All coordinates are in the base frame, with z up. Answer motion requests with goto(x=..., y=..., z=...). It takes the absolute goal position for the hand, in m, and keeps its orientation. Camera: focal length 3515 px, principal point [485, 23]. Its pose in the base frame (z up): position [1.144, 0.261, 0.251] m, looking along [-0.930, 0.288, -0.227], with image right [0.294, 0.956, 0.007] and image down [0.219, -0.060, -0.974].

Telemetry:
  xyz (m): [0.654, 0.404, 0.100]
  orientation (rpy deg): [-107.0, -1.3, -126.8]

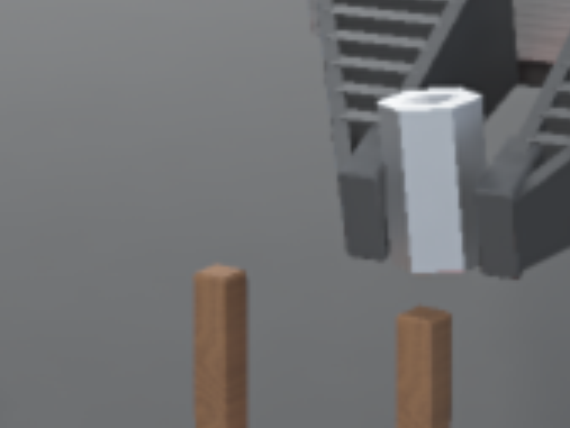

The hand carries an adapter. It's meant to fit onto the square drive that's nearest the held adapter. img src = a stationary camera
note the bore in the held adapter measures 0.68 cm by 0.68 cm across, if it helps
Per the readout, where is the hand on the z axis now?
0.100 m
